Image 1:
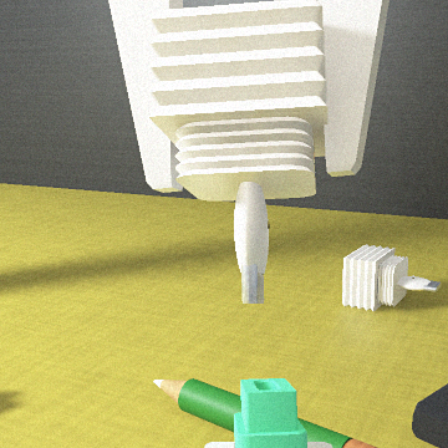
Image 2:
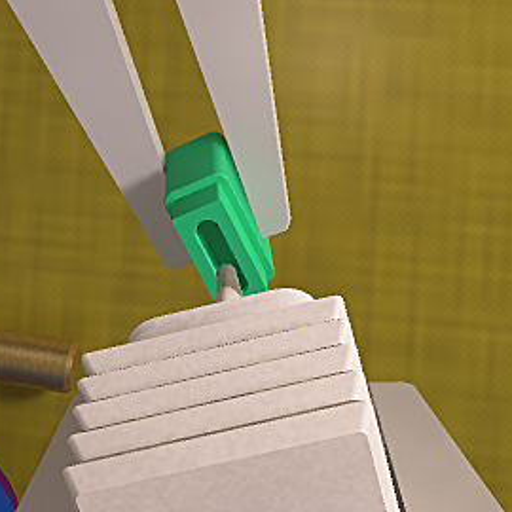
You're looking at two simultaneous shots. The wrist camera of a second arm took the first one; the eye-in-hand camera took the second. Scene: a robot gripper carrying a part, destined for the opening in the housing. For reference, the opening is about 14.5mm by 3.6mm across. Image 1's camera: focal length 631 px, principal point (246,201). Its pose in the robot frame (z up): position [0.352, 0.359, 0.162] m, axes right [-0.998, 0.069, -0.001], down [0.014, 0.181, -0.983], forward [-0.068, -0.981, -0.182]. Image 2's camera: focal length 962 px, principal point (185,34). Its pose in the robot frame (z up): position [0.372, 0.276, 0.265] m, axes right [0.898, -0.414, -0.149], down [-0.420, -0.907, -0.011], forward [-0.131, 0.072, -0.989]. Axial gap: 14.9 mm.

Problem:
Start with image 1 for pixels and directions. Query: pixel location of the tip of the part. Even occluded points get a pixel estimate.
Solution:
(253,303)
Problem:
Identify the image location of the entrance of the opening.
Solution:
(266,384)
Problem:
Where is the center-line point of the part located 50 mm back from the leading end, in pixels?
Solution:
(247,50)
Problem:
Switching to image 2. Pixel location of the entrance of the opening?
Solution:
(221,258)
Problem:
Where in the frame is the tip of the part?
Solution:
(235,301)
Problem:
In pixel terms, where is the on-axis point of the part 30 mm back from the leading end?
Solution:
(247,443)
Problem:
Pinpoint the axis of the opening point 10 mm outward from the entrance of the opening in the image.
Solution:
(223,292)
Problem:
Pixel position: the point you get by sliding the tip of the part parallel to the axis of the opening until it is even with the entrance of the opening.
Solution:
(230,250)
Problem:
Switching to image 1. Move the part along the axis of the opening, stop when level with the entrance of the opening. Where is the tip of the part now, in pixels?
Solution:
(255,385)
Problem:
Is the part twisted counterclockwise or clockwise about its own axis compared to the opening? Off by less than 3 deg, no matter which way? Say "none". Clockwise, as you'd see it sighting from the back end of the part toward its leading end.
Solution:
clockwise
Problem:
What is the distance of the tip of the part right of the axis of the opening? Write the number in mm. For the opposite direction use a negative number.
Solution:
-2.0
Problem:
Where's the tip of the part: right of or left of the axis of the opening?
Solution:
left
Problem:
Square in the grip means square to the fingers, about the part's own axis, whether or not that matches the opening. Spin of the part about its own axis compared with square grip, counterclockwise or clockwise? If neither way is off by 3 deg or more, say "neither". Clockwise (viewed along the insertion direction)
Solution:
counterclockwise
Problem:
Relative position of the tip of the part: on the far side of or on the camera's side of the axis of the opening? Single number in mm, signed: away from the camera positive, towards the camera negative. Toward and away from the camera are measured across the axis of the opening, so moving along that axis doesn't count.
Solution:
-0.8
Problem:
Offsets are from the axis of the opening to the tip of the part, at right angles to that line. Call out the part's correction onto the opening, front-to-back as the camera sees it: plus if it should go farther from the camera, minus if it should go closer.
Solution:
+0.8 mm
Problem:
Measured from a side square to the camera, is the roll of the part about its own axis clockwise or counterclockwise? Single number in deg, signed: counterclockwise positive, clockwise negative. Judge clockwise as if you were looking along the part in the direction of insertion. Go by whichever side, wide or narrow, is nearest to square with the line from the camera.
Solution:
-7
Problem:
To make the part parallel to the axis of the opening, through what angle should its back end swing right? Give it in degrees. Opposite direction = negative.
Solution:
0
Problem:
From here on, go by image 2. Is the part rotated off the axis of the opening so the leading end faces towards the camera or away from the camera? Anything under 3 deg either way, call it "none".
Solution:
none
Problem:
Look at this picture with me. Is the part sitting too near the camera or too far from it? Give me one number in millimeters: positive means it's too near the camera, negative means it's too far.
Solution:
+1.3 mm
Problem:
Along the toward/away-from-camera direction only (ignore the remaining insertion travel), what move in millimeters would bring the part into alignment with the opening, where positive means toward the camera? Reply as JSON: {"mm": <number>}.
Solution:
{"mm": -1.3}
